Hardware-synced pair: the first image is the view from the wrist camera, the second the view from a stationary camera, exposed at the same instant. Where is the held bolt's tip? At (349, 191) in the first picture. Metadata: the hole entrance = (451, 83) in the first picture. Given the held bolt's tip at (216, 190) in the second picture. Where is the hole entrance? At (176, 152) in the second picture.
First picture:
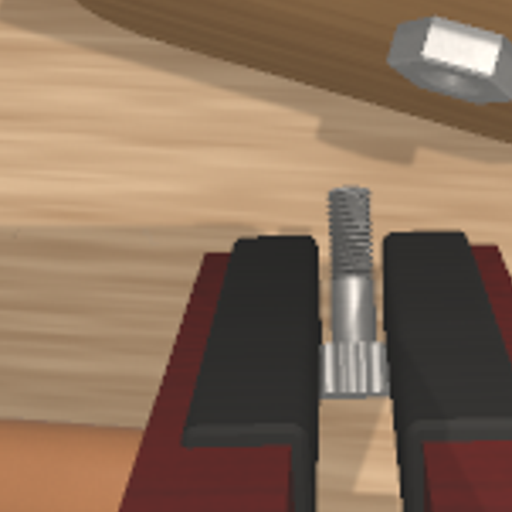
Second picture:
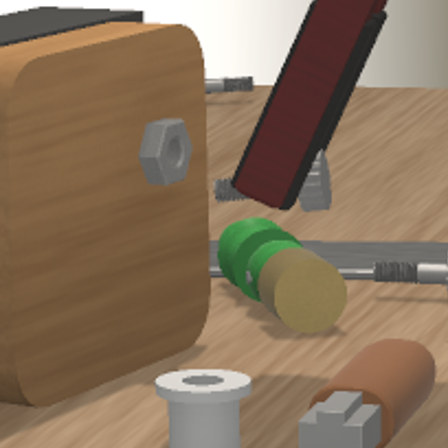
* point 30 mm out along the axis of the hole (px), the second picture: (305, 162)
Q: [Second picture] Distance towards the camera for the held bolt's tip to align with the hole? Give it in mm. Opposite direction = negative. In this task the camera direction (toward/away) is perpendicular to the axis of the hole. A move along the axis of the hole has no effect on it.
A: -6
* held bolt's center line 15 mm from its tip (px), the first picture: (353, 327)
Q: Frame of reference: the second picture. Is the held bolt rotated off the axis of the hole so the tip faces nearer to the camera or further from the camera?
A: nearer
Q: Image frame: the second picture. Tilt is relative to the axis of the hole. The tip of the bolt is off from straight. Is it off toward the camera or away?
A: toward
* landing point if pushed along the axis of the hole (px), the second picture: (158, 186)
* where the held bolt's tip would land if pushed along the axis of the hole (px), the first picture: (384, 76)
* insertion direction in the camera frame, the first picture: [0.30, -0.95, 0.13]
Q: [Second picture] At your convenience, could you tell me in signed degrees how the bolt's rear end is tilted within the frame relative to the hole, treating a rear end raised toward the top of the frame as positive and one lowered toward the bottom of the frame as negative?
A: +10°
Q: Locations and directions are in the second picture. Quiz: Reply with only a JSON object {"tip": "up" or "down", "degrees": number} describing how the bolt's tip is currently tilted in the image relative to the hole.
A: {"tip": "down", "degrees": 10}
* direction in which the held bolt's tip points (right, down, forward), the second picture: [-0.95, 0.11, 0.30]
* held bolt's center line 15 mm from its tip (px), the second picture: (290, 183)
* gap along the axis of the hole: 14 mm
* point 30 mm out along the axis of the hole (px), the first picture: (369, 356)
